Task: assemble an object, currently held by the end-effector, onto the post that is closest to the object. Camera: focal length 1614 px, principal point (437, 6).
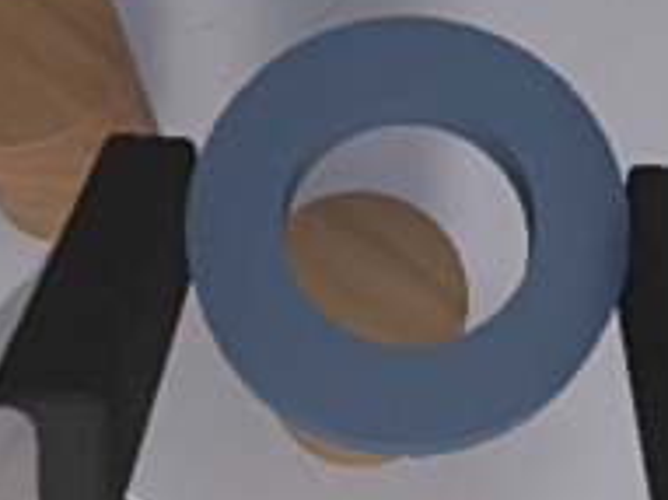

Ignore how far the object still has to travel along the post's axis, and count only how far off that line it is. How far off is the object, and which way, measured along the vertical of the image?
2.7 mm toward the top
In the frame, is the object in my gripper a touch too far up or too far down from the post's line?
up
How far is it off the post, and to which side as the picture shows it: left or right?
4.5 mm to the right
